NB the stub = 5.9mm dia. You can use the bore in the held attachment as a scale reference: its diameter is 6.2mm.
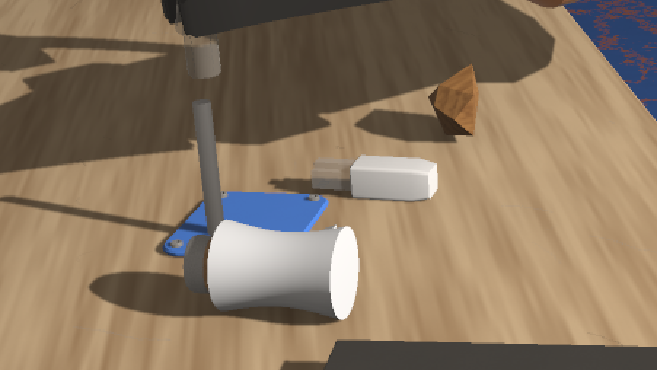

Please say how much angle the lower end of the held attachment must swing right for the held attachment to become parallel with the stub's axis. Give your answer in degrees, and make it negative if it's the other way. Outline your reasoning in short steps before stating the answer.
Lower end at [204, 72]
10 mm back along its center line: [201, 43]
If it were straight, that would be at [201, 42]
The difference has a component of 0.3 px left
At about 3.17 px/mm, that's 0.3 / 3.17 = 0.1 mm
Its back end leans asin(0.1 / 10) = 1° that way, so its lower end points right
So: -1
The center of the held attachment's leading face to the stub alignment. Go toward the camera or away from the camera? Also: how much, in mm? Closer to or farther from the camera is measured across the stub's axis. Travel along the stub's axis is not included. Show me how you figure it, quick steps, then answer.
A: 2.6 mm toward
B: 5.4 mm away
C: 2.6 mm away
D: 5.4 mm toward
Lower end at [204, 72], stub at [201, 101]
Gap along the axis ≈ 8.7 mm
Pushed straight on, it lands at [207, 98]
Its miss has a component of 2.3 px away from the camera
Scale that way ≈ 0.88 px/mm
Offset = 2.3 / 0.88 = 2.6 mm
So: A
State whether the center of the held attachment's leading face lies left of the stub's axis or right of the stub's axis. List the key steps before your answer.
Lower end at [204, 72], stub at [201, 101]
Gap along the axis ≈ 8.7 mm
Pushed straight on, it lands at [207, 98]
Its miss has a component of 6.6 px right
Scale that way ≈ 3.12 px/mm
Offset = 6.6 / 3.12 = 2.1 mm
So: right
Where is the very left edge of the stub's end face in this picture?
[192, 102]
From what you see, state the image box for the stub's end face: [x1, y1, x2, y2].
[192, 99, 210, 104]
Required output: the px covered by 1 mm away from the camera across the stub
0.9
